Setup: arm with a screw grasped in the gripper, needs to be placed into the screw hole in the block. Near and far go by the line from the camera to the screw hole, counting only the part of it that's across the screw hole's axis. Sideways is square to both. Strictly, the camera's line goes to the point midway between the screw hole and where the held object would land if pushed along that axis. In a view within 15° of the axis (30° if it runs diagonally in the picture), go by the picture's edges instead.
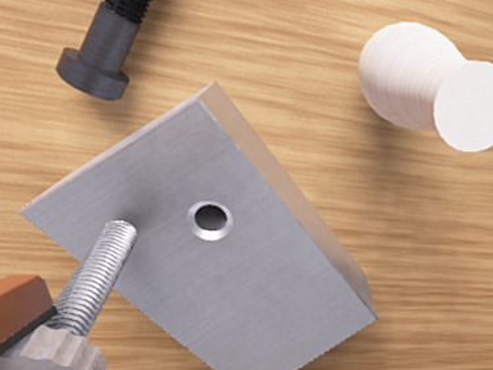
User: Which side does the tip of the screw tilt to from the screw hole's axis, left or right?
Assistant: Left
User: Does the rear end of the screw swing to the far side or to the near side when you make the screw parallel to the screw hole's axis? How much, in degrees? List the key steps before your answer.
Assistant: If it were straight, the screw would be seen about 31° from end-on
It's seen about 36° from end-on
Its rear end leans 36 - 31 = 5° to the far side, so its tip points to the near side
Answer: 5° to the near side
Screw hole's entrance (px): (210, 220)
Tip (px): (120, 233)
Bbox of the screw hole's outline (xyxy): [193, 206, 226, 234]
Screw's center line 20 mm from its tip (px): (93, 280)
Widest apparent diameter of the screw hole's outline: 34 px
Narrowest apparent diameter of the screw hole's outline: 28 px
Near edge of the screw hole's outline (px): (217, 208)
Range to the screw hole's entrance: 13.5 cm
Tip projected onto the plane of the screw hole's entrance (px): (125, 226)
